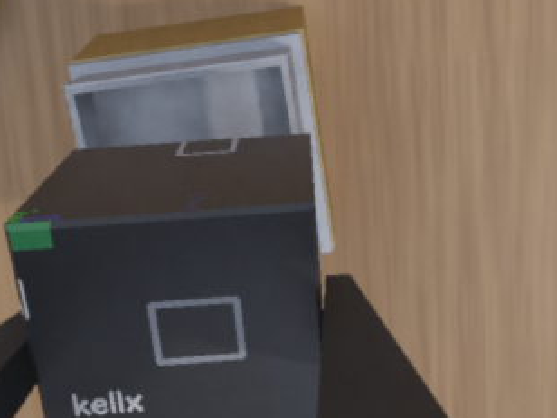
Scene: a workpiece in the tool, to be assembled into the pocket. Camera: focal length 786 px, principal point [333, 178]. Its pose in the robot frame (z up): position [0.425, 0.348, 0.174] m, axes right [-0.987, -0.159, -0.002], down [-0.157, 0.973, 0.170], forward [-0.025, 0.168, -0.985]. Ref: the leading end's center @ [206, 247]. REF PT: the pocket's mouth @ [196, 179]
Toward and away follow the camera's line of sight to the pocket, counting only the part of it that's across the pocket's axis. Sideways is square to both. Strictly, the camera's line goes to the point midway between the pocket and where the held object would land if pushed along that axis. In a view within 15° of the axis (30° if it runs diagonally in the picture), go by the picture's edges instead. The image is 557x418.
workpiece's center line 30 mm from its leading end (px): [178, 350]
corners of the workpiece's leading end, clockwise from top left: [80, 152], [306, 136], [320, 334], [114, 350]
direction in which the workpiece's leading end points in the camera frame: [-0.04, -0.32, 0.95]
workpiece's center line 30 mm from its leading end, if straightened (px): [170, 343]
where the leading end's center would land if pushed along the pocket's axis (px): [223, 202]
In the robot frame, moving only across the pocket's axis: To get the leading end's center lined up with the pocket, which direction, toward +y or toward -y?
-y
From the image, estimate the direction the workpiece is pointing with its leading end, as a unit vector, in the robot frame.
[0.07, -0.14, -0.99]
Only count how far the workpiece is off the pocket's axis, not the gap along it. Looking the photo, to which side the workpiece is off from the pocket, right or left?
Right
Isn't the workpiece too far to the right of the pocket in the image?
Yes
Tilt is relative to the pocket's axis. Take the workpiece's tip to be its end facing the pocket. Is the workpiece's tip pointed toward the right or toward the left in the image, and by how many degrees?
Toward the left, 2°
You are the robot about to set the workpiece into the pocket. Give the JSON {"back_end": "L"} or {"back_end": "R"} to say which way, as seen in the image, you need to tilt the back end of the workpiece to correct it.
{"back_end": "L"}
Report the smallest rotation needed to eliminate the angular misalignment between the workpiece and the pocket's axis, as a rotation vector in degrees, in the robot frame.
[1, 2, 0]
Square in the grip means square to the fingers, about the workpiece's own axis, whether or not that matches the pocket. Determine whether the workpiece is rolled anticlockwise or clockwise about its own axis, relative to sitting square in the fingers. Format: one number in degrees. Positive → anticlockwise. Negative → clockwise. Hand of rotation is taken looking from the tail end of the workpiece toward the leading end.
-1
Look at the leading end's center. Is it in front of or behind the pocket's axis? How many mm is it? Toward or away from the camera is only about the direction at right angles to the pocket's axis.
behind, 1.9 mm
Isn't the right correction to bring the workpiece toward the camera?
Yes
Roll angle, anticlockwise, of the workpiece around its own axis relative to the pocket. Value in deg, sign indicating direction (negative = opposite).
-4
